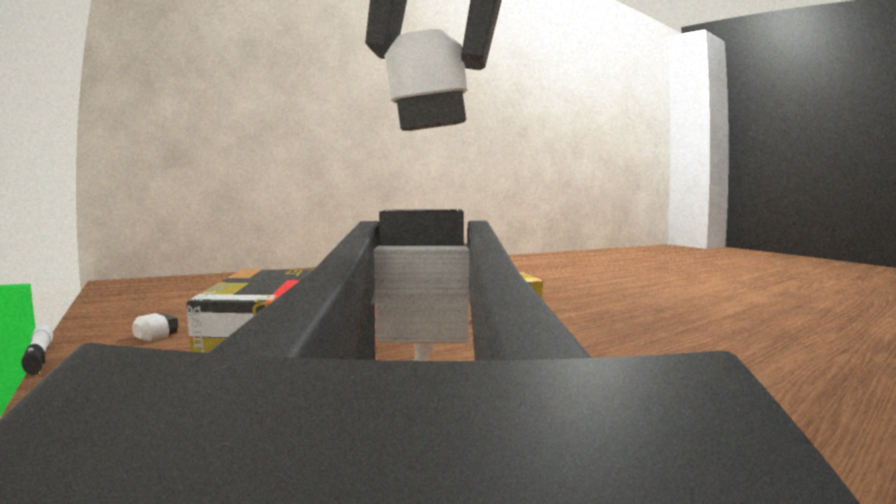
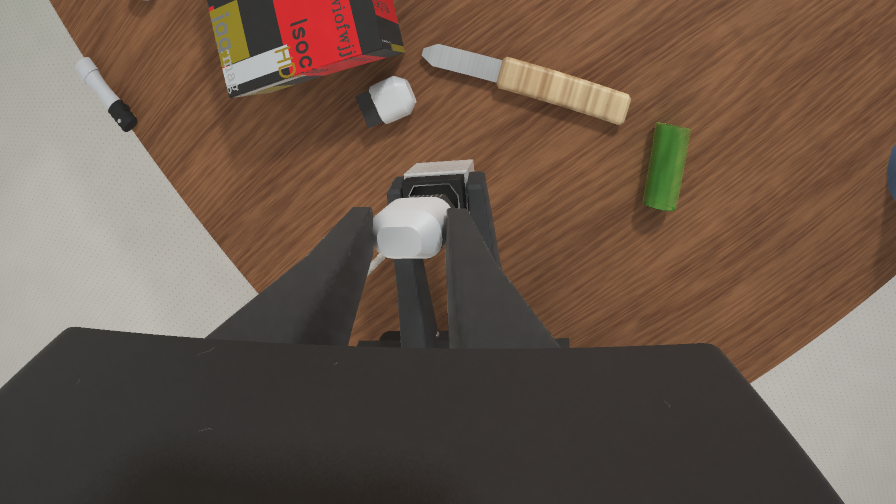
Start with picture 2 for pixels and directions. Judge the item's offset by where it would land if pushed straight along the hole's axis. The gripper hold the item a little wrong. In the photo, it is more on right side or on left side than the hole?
Right side
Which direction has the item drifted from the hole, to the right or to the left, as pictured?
It has drifted to the right.
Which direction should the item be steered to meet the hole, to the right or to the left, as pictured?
It should be steered to the left.
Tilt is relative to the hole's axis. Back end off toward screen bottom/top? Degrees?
Toward screen bottom, 4°
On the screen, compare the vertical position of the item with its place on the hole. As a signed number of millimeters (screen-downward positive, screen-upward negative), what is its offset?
-2.9 mm
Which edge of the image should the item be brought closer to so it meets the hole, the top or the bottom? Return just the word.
bottom
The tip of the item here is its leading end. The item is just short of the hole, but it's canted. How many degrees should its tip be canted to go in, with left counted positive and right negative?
+7°
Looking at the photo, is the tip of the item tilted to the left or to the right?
To the right.
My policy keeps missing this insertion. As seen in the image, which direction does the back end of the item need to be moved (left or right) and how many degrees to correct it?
Right, 7 degrees
